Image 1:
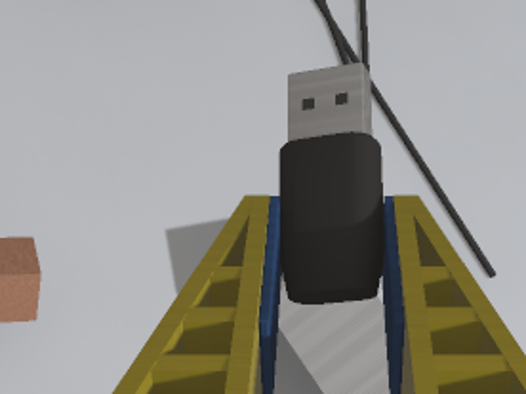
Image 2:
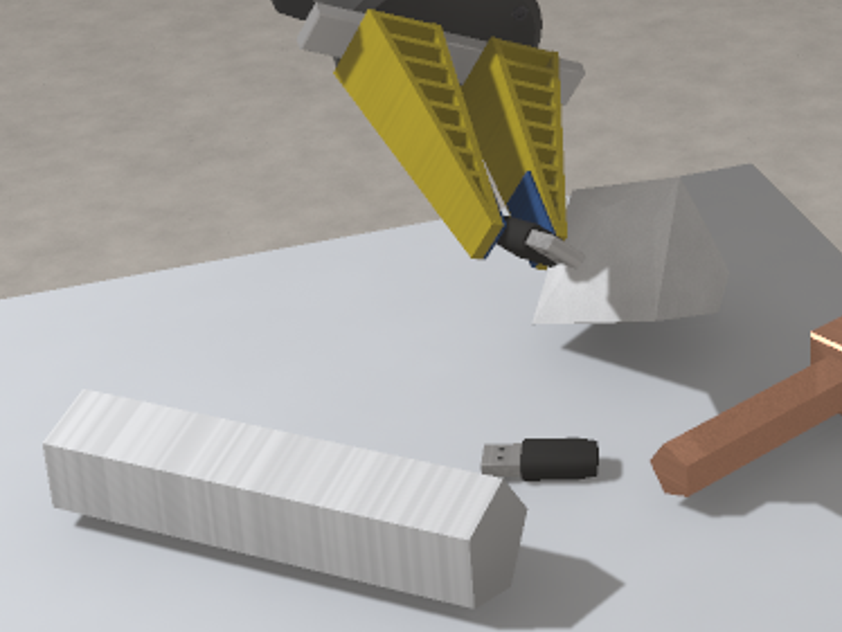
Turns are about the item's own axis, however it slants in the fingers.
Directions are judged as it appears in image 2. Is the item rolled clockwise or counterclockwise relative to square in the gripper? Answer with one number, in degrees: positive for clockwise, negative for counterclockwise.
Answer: 19
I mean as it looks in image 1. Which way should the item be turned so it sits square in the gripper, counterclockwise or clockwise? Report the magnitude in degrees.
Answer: clockwise, 19 degrees
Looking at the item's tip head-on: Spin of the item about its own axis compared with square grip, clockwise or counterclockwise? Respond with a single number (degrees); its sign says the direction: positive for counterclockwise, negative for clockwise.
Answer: -19
